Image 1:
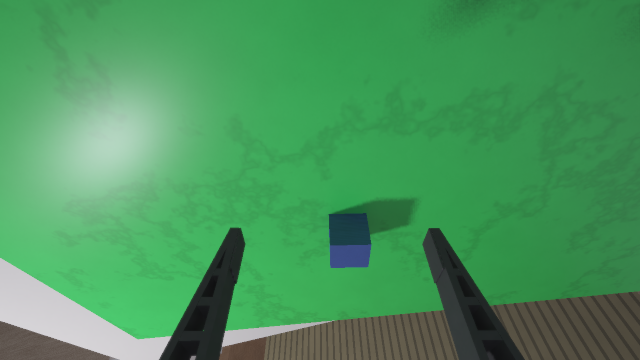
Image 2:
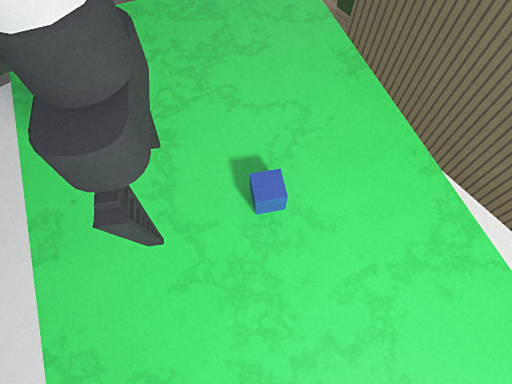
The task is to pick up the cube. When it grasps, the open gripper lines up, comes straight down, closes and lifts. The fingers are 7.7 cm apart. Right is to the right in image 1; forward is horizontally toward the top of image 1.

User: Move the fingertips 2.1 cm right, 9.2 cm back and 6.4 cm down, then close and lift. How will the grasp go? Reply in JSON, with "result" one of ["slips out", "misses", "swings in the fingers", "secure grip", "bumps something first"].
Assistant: {"result": "secure grip"}

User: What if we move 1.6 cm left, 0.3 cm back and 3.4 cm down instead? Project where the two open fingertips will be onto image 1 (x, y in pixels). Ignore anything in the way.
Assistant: [225, 185] and [375, 185]

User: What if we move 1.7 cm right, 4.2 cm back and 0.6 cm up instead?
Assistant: [289, 296] and [441, 295]

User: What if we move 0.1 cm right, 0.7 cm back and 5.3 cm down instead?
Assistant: [264, 168] and [399, 168]

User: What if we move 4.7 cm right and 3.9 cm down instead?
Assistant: [346, 174] and [494, 175]
